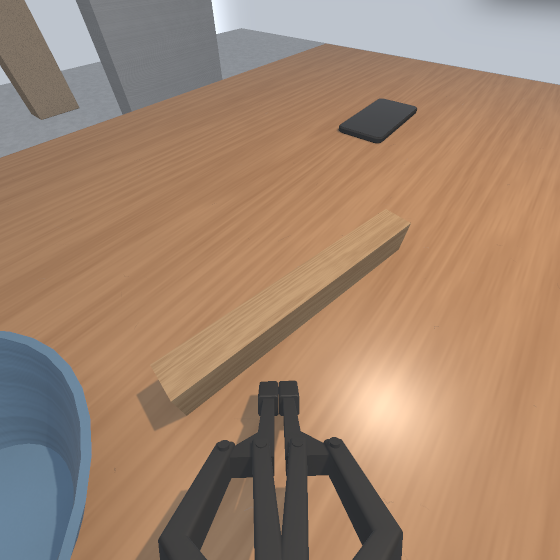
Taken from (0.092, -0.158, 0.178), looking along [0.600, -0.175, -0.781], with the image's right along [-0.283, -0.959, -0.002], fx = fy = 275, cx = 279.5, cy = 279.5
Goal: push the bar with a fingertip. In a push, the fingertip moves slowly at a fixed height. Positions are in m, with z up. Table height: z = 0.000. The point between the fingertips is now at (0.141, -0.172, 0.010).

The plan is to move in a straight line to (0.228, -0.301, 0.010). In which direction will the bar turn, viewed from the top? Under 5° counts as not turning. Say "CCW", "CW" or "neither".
neither

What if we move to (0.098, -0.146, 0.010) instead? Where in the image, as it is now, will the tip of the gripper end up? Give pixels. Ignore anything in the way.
(253, 493)

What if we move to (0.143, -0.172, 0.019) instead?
(277, 382)
